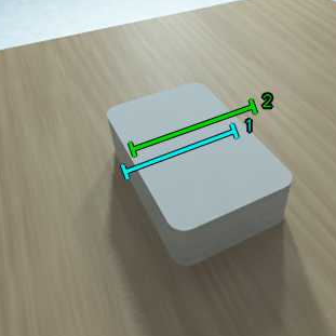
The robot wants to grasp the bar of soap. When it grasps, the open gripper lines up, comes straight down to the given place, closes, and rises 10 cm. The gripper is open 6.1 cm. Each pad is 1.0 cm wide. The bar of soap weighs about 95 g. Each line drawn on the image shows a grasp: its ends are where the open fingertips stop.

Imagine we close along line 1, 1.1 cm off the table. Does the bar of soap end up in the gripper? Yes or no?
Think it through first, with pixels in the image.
Open fingertips: (125, 172) and (234, 131)
Way in: clear.
The fingers overlap it by 1.4 cm from their tips.
Width at the pads: 5.5 cm
Once gripped, the pads press on it head-on.
Weight: about 95 g
Center of mass: (191, 160), 1.0 cm horizontally from the middle of where it's gripped
The pads can hold that.
Answer: Yes
